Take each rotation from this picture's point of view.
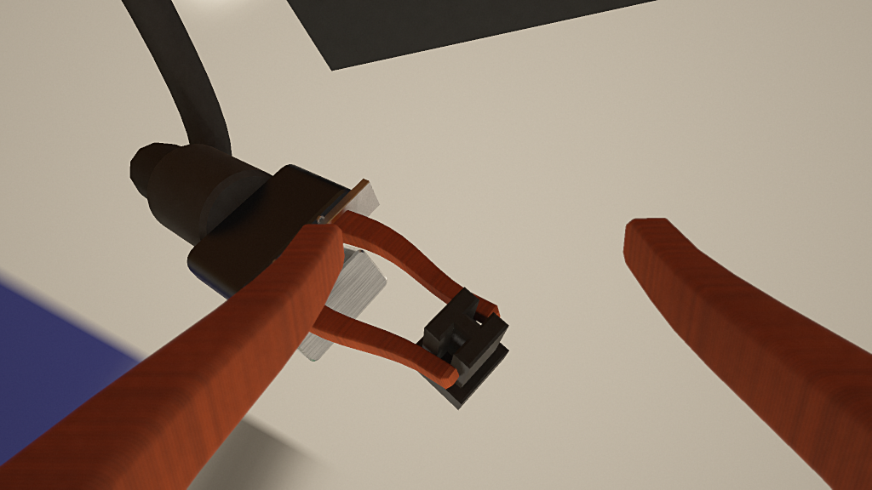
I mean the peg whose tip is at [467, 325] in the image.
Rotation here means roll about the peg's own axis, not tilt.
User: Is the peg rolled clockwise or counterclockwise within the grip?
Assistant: clockwise
